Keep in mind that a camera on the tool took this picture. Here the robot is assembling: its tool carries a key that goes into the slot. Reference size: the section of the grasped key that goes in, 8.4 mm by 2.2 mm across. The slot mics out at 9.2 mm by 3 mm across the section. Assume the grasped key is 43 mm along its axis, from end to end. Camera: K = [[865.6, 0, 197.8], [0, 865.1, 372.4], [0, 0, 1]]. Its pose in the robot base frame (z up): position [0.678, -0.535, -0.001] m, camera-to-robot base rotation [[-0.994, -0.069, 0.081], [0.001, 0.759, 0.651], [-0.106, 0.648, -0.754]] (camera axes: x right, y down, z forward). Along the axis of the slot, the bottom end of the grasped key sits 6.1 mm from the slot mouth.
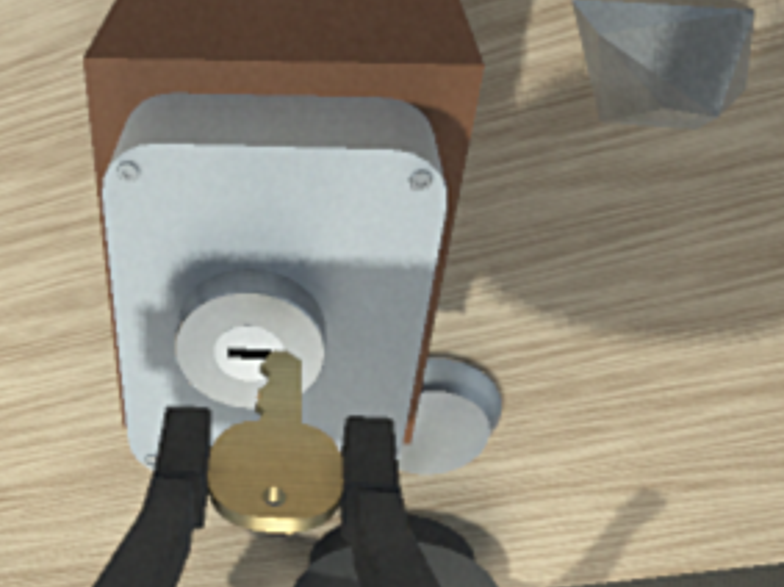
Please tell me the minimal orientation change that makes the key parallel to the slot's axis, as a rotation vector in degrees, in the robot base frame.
[0, 0, 0]

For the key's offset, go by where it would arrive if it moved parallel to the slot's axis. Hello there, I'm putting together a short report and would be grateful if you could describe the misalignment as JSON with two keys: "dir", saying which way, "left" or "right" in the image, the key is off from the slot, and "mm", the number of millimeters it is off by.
{"dir": "right", "mm": 6}

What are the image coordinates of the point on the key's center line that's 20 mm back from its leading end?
[277, 425]

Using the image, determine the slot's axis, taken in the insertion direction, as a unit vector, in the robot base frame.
[0.00, 0.00, -1.00]

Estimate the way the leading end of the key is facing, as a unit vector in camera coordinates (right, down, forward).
[0.10, -0.65, 0.75]

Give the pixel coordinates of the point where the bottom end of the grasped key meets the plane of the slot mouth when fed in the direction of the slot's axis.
[281, 335]

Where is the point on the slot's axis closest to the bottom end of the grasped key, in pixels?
[247, 373]

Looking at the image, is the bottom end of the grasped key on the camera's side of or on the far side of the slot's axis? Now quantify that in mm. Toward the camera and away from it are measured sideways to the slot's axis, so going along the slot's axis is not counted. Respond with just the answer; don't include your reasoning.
5 mm to the camera's side

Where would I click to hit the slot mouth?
[249, 353]

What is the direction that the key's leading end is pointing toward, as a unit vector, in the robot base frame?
[0.01, 0.00, -1.00]

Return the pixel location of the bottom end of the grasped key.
[280, 354]

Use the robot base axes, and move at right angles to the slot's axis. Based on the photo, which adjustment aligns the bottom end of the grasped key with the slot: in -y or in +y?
+y

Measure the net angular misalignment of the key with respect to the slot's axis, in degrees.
0
